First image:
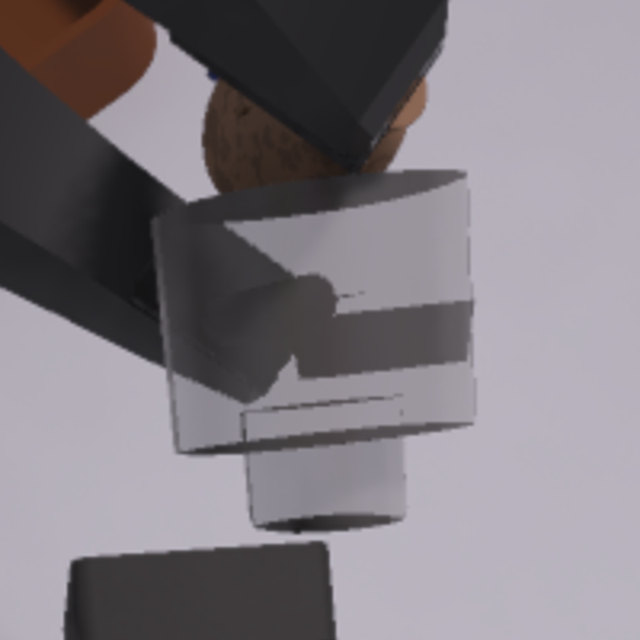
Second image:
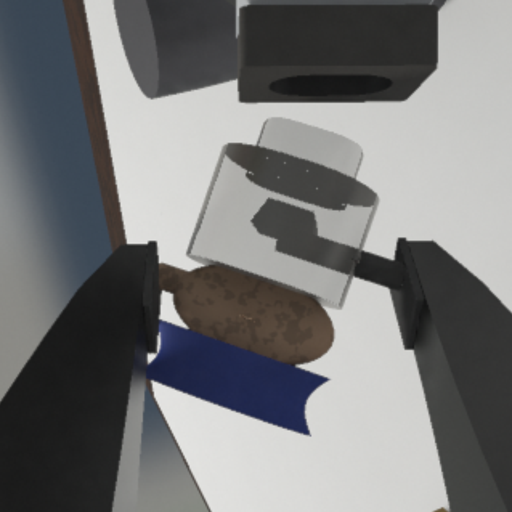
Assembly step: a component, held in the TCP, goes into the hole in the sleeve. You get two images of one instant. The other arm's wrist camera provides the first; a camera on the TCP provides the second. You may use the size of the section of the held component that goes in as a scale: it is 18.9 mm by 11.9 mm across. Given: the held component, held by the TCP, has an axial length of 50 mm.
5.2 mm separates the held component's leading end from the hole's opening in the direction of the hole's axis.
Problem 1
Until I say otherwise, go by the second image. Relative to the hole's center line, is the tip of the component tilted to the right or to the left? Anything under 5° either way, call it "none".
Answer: Right
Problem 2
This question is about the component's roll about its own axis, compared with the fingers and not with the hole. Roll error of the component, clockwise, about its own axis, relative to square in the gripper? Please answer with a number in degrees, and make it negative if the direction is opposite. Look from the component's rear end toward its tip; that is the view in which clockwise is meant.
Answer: -10.1
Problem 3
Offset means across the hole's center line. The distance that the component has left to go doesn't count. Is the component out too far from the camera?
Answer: Yes
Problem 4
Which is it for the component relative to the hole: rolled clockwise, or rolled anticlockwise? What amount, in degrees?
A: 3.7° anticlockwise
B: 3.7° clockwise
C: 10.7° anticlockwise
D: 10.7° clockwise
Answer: C
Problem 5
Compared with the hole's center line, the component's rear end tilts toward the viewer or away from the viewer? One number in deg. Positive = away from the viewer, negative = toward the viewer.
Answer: -5.8
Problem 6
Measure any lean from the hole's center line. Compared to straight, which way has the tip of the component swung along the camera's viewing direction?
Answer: Away from the camera
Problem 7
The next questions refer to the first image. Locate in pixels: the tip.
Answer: (327, 523)
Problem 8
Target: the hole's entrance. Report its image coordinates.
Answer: (184, 590)
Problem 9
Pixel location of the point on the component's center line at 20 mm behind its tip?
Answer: (311, 292)
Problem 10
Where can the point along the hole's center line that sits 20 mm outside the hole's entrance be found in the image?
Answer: (164, 378)
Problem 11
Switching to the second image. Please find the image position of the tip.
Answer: (314, 136)
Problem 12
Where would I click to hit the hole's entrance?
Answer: (330, 85)
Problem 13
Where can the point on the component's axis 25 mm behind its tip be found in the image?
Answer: (268, 269)
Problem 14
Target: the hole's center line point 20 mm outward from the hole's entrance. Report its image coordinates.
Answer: (331, 212)
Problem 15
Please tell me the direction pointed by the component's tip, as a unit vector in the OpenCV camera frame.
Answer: [0.33, -0.94, -0.02]
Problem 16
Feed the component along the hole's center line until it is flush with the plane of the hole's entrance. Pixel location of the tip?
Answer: (314, 106)
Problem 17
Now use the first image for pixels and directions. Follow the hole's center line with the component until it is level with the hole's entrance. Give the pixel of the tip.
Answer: (332, 578)
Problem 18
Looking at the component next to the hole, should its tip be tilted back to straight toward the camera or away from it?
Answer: Its tip should be tilted back toward the camera.
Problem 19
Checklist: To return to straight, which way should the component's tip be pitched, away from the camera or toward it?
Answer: The tip should be pitched 20.3° toward the camera.
